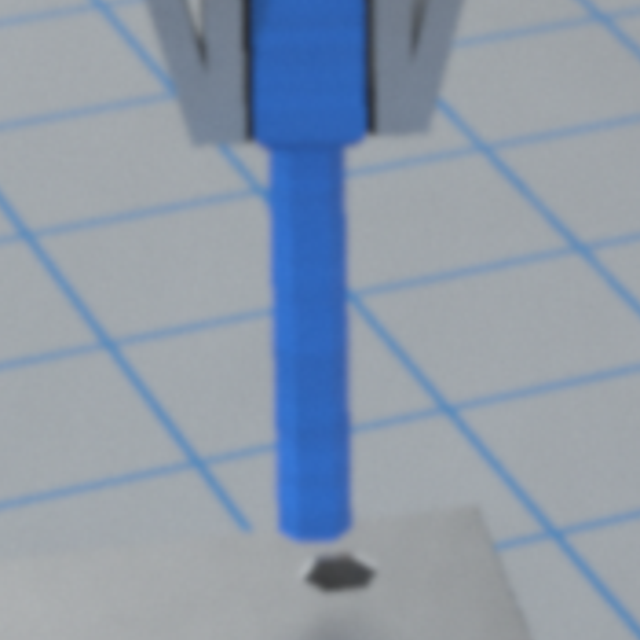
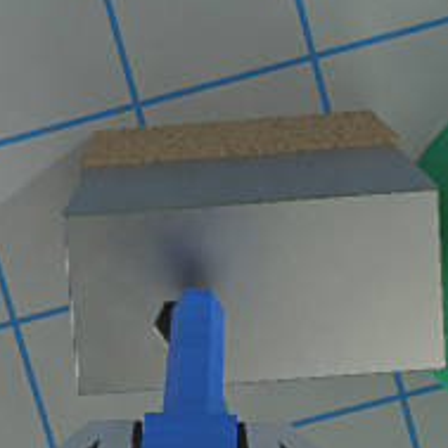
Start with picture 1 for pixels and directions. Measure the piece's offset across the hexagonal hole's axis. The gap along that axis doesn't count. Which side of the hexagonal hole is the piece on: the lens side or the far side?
the lens side
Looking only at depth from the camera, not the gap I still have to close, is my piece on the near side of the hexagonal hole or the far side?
It's on the near side.
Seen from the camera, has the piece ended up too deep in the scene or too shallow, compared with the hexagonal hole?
Too shallow
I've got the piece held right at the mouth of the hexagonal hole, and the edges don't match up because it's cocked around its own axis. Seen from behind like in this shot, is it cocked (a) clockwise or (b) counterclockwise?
a
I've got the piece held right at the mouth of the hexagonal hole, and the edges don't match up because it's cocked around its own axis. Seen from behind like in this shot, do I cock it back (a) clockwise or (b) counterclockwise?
b
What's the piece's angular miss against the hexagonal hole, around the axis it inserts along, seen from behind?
5.1 degrees clockwise
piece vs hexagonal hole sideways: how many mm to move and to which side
2.3 mm, right
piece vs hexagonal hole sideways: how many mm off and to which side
2.3 mm, left
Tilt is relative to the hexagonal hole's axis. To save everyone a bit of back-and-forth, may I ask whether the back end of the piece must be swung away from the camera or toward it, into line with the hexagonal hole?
Toward
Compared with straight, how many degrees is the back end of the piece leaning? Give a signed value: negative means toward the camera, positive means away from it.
+7.7°
